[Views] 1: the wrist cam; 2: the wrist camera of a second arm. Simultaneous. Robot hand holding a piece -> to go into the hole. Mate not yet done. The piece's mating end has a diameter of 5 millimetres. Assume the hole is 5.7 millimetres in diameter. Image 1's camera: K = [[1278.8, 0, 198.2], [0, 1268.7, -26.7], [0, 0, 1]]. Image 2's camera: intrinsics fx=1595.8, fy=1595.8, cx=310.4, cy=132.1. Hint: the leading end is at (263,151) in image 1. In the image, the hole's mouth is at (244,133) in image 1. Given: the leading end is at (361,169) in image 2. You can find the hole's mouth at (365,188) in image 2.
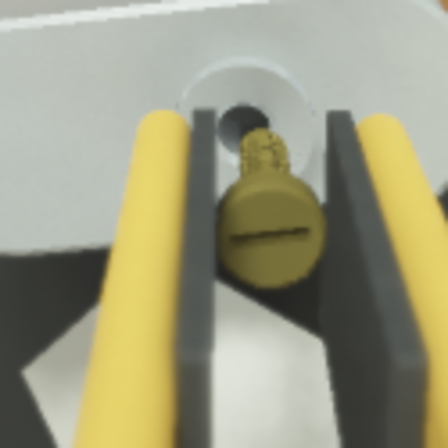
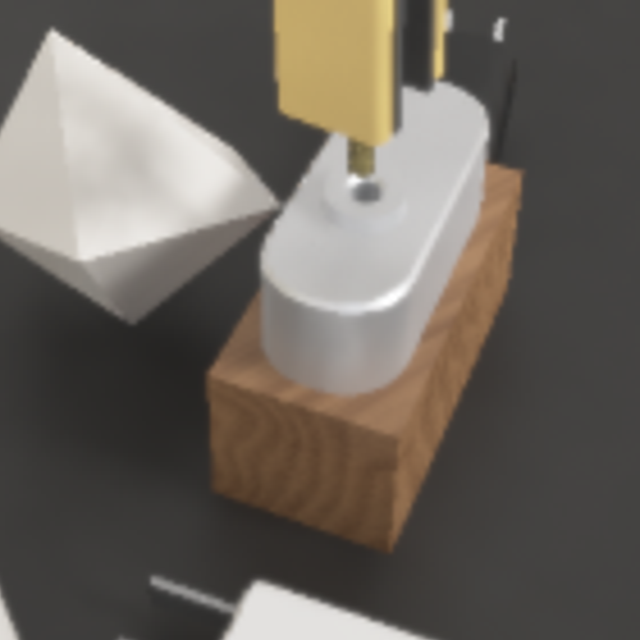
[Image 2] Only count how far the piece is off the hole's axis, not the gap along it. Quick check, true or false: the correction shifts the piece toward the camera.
False
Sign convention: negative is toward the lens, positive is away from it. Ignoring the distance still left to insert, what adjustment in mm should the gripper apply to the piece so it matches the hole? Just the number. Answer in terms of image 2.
1.7
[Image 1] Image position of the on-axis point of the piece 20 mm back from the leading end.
(270,231)
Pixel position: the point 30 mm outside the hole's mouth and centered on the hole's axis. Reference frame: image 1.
(237,243)
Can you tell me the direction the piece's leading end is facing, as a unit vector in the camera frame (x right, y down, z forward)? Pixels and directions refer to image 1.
[0.02, -0.20, 0.98]
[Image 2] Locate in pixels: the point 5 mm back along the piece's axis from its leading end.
(361,147)
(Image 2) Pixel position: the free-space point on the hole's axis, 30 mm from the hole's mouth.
(372,52)
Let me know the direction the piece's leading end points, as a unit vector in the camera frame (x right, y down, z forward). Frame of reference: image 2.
[0.02, 0.74, 0.67]
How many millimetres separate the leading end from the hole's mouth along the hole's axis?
6.0 mm
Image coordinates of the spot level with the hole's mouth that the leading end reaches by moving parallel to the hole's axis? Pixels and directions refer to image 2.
(360,195)
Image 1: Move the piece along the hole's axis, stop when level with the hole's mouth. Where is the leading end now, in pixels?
(263,133)
